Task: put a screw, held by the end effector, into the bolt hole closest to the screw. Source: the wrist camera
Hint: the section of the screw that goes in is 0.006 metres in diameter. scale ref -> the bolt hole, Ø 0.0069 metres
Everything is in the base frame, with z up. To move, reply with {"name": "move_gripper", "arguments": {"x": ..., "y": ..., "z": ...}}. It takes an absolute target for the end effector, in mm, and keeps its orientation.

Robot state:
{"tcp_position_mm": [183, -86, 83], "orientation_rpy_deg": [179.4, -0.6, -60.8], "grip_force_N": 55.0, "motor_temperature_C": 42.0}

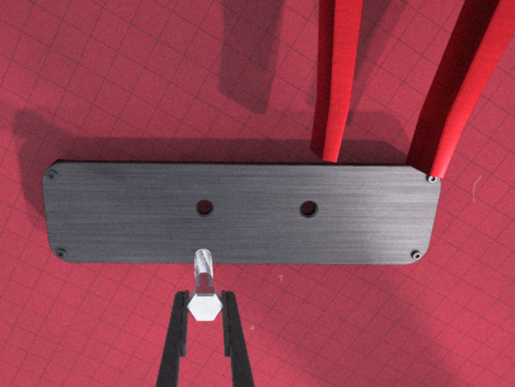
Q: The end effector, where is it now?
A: [183, -86, 83]
